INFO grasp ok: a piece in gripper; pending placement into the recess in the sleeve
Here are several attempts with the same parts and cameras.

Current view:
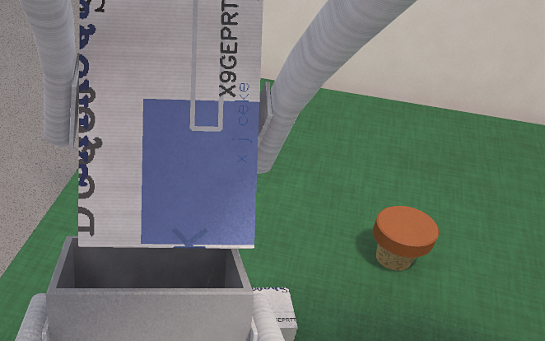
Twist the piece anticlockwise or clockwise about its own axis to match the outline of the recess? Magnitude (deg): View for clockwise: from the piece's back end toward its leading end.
Clockwise, 3.5 degrees
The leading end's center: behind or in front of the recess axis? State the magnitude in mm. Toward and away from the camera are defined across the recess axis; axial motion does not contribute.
0 mm
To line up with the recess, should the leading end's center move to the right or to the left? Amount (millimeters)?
Left, 2 mm
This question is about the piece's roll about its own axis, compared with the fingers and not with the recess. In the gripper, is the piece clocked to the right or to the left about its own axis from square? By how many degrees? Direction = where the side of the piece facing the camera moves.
Left, 1.5 degrees

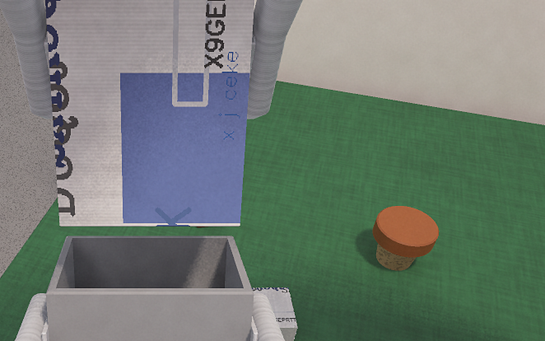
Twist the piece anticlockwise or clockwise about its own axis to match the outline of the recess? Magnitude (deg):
0.0 degrees
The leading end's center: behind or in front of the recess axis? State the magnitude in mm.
0 mm
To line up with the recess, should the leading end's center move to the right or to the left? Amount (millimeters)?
0 mm
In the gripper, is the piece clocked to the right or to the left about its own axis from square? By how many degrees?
0.0 degrees

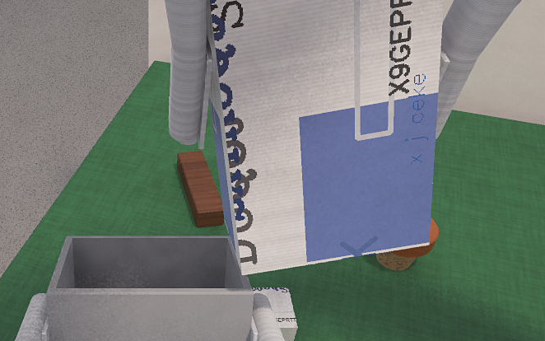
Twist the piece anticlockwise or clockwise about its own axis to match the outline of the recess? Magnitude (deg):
Clockwise, 1.0 degrees
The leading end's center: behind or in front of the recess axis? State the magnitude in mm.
In front, 1 mm
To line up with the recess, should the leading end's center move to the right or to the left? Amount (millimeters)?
Left, 33 mm
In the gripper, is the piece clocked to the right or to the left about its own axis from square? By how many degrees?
Right, 0.5 degrees

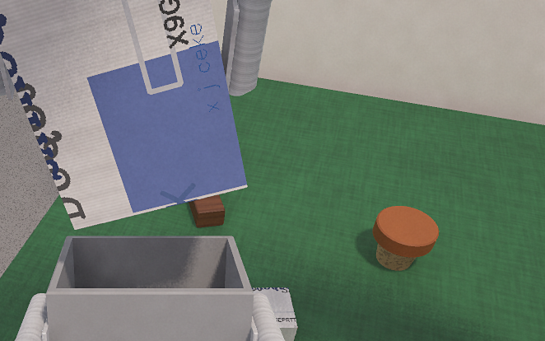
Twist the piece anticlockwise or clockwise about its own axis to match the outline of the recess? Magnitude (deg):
0.0 degrees
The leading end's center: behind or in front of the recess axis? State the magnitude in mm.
Behind, 2 mm
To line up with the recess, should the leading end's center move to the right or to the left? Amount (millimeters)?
Left, 1 mm
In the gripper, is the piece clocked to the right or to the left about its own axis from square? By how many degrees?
Right, 1.7 degrees

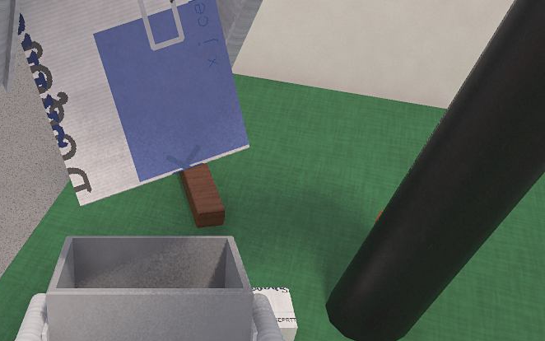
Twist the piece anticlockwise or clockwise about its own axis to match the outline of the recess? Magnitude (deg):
Clockwise, 11.2 degrees
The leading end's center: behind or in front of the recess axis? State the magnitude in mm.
Behind, 3 mm
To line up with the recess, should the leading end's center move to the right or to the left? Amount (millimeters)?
Left, 1 mm
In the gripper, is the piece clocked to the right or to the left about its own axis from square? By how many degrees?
Left, 18.6 degrees

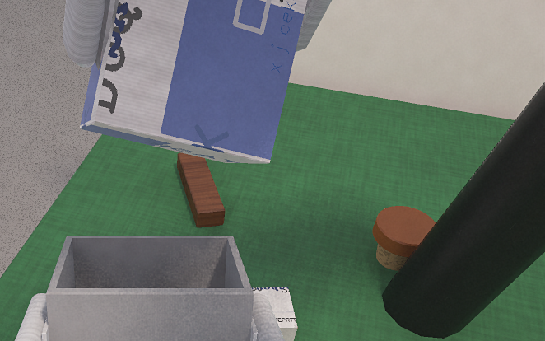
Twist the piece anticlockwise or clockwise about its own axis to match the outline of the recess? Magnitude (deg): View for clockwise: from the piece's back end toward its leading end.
Clockwise, 11.8 degrees
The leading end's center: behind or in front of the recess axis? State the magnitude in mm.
Behind, 2 mm
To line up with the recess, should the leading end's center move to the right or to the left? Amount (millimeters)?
Left, 4 mm
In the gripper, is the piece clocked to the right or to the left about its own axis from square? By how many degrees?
Left, 7.8 degrees

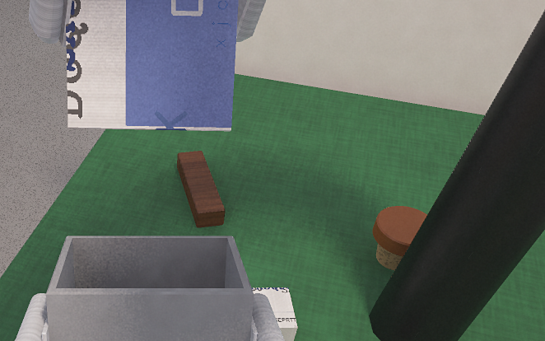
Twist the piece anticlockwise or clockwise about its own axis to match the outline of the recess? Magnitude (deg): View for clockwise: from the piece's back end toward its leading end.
Anticlockwise, 0.8 degrees
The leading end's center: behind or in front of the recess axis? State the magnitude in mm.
Behind, 18 mm
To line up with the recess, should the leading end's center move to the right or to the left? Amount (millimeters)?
0 mm
